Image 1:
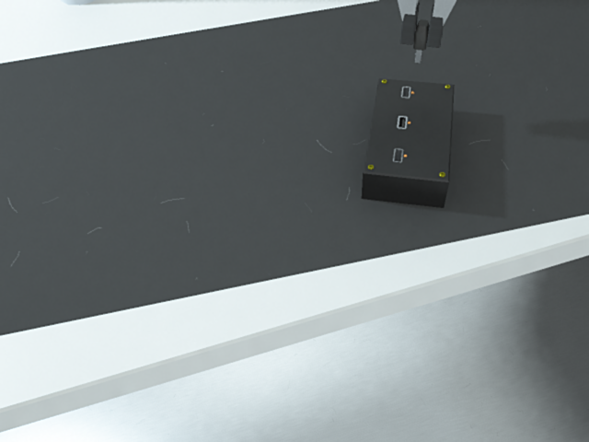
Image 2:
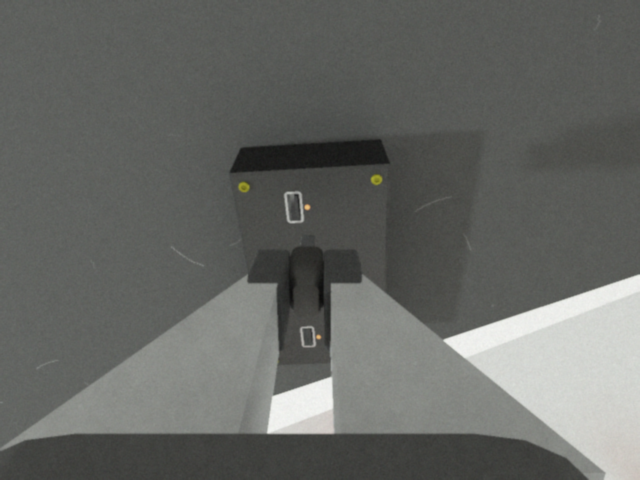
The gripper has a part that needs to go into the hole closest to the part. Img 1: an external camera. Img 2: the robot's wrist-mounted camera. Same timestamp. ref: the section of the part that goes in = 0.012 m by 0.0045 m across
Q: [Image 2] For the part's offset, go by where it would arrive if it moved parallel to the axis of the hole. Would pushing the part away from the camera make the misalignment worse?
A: No
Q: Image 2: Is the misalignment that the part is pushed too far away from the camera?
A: No
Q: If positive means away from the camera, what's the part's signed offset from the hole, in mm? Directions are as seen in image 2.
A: -1.8 mm
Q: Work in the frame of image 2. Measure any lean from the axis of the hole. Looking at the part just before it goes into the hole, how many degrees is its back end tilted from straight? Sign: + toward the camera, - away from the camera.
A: +7.1°
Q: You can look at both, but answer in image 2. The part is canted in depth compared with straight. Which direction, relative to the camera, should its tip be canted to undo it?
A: Toward the camera
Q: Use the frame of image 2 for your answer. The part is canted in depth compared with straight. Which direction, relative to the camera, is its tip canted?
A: Away from the camera
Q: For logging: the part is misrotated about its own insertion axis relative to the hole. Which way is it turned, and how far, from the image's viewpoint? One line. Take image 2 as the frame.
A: clockwise 3.5 degrees
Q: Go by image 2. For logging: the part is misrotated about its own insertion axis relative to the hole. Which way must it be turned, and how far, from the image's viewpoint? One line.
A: counterclockwise 3.5 degrees
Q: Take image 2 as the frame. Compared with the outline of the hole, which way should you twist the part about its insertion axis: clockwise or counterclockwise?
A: Twist it counterclockwise.
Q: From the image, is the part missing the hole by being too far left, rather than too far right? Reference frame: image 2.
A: No
